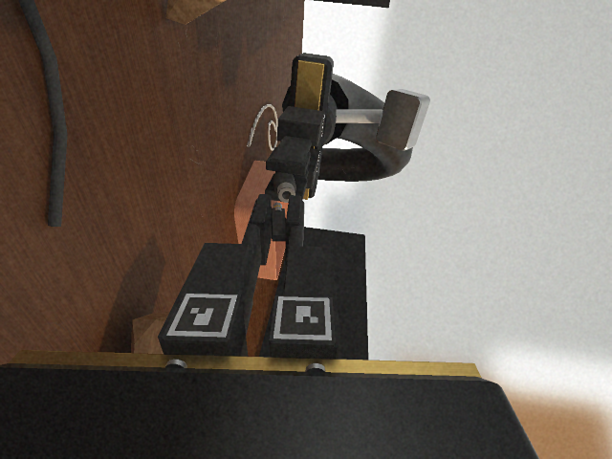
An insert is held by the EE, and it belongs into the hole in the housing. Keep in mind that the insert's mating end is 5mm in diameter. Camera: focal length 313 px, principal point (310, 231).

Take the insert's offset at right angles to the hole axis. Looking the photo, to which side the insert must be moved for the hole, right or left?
Right

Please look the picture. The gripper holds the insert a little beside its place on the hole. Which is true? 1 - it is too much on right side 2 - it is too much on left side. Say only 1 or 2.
2

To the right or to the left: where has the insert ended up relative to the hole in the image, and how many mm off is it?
To the left, 6.2 mm

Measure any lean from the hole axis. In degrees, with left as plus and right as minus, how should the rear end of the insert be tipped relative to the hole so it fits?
-1.8°

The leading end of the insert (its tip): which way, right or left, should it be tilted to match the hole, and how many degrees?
Left, 1.8°

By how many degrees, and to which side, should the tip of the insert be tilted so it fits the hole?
1.8° to the left

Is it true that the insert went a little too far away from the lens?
No

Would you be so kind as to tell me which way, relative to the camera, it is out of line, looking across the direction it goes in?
Toward the camera
